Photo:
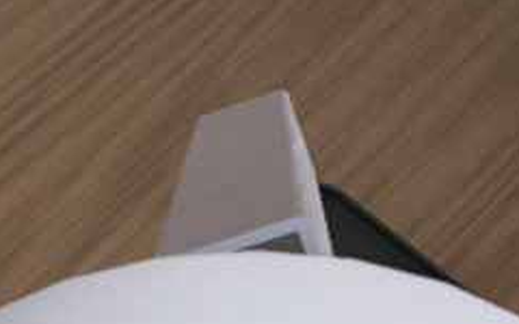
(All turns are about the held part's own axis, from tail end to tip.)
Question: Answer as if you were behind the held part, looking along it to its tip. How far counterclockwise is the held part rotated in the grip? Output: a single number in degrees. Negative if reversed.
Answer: 19
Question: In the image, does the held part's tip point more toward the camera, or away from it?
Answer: away
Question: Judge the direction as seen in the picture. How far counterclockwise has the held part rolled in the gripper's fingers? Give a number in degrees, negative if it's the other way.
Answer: 19
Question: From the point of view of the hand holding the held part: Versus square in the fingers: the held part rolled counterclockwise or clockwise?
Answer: counterclockwise
